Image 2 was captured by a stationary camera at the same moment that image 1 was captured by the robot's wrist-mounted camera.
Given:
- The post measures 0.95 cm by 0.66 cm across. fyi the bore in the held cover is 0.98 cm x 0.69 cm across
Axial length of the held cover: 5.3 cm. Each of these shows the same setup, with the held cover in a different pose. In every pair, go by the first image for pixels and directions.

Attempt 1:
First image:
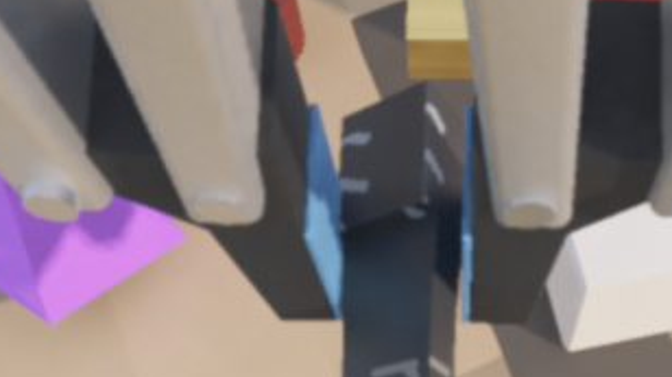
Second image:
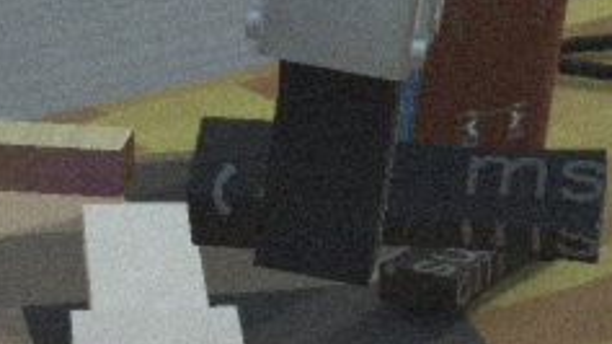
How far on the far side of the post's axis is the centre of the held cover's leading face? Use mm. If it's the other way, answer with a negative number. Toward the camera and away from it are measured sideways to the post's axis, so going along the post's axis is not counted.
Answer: 0.5
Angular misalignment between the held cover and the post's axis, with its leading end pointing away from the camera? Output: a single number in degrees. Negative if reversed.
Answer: -0.4
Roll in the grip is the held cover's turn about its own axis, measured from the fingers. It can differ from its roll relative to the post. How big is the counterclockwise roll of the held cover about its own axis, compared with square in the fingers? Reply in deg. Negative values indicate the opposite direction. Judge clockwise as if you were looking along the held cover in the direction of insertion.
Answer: 30.0
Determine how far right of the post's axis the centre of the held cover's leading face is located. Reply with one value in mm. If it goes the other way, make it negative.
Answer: -4.5

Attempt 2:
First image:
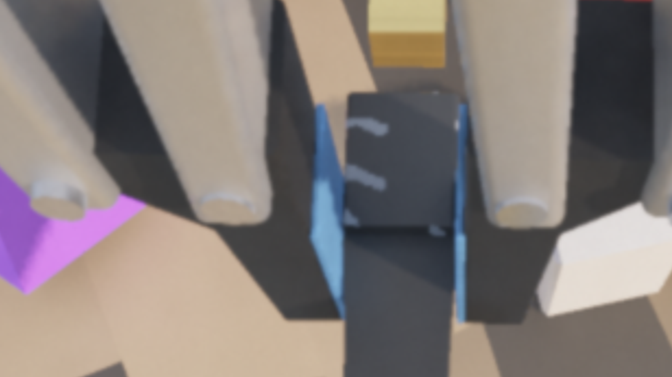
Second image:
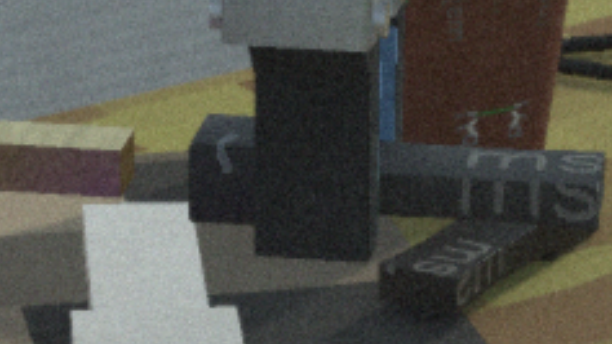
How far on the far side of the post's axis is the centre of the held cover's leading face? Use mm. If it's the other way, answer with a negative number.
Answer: 0.0
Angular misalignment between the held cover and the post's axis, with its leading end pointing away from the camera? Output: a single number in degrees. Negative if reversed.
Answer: 0.0
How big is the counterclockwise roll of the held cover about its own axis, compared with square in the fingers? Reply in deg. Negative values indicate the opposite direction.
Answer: 0.0
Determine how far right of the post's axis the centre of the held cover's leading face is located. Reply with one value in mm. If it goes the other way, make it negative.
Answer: 0.0

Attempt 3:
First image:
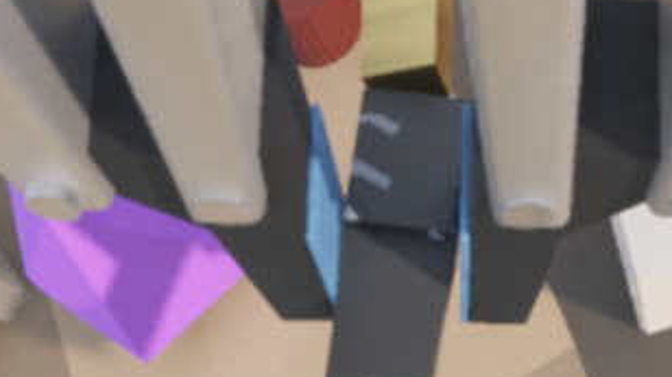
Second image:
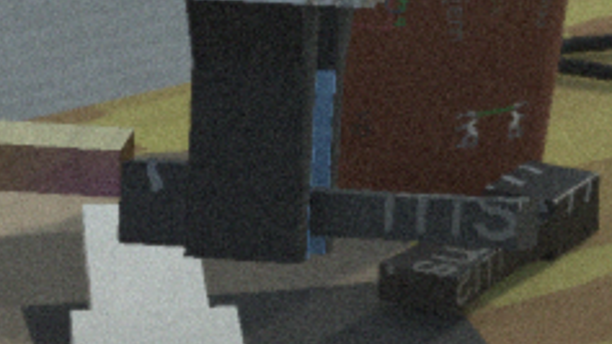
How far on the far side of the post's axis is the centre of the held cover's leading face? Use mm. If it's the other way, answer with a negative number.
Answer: 4.8
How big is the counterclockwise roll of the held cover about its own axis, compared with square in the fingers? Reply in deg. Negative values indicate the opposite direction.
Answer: 0.0
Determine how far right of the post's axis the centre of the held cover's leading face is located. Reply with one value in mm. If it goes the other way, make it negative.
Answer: 1.9

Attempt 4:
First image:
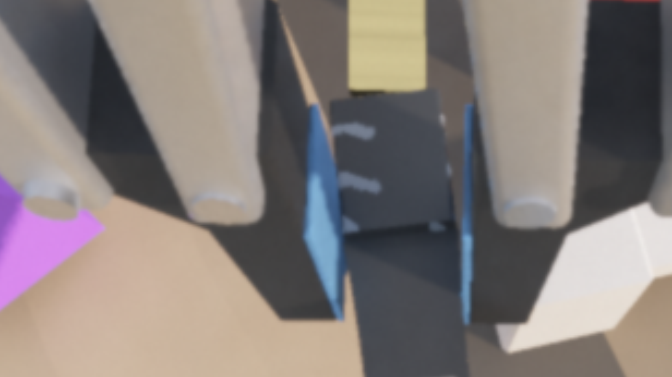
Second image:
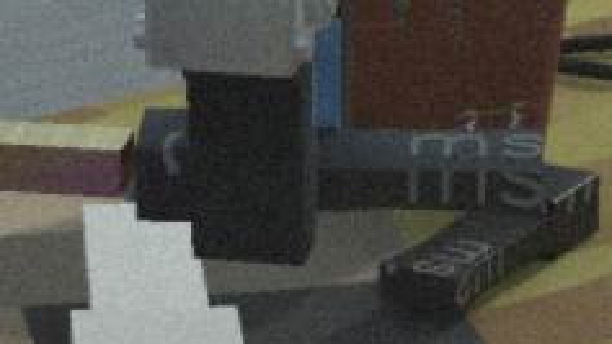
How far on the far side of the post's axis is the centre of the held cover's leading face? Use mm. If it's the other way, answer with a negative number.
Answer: 0.0
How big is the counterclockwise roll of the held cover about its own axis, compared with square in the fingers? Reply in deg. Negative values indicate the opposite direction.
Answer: 0.0
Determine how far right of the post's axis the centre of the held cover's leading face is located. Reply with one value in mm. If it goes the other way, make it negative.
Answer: 0.0

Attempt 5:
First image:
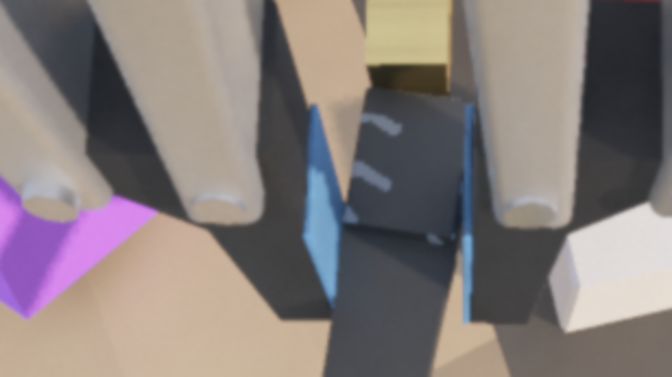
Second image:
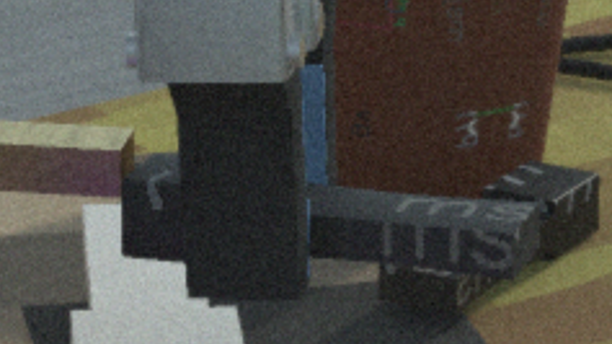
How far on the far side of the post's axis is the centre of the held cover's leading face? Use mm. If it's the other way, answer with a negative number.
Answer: 5.9
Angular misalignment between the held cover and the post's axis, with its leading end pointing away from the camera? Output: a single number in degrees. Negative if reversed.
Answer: 0.1
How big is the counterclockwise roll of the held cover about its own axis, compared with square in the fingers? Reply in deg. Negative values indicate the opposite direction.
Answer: 0.0
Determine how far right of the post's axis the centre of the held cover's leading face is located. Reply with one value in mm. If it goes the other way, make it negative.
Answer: 1.9

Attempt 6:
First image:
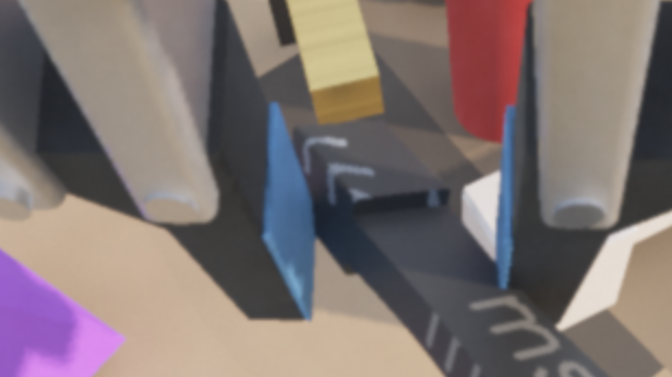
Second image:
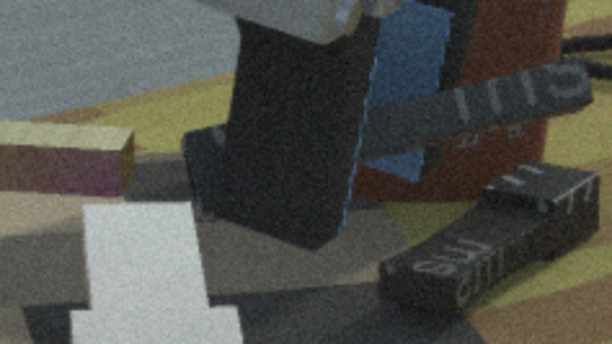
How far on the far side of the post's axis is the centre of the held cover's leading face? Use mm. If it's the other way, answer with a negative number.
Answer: 0.0
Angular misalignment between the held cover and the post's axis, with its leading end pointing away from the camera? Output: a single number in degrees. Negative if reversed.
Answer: 11.4
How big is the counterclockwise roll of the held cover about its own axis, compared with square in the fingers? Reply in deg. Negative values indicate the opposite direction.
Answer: -15.0
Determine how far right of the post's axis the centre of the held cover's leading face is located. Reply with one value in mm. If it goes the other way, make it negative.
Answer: -3.9
